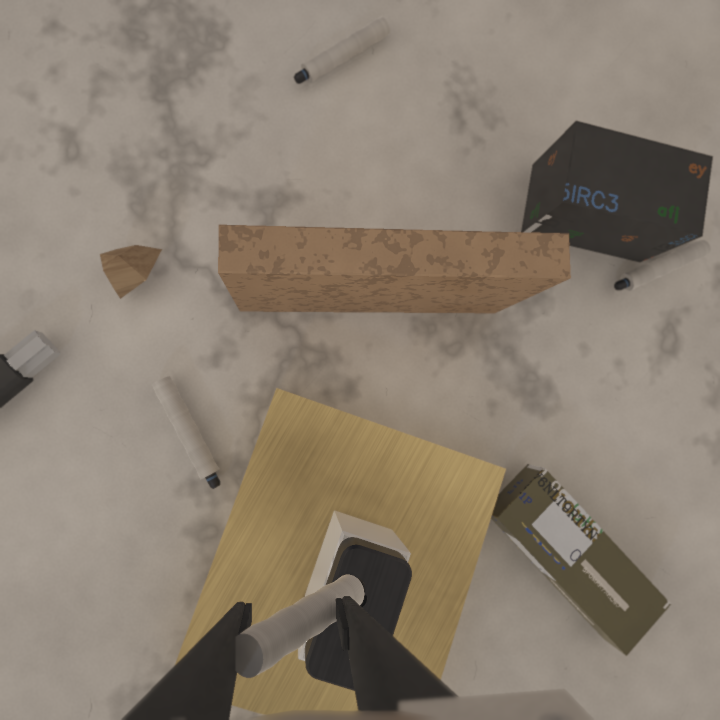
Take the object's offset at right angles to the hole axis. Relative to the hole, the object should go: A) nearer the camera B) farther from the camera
B
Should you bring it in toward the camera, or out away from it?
Out away from it
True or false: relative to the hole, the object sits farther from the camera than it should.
False
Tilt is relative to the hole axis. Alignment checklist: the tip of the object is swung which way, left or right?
right
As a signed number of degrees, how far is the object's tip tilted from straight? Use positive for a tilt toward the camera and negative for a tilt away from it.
-14°
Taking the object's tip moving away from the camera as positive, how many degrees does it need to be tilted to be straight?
-14°
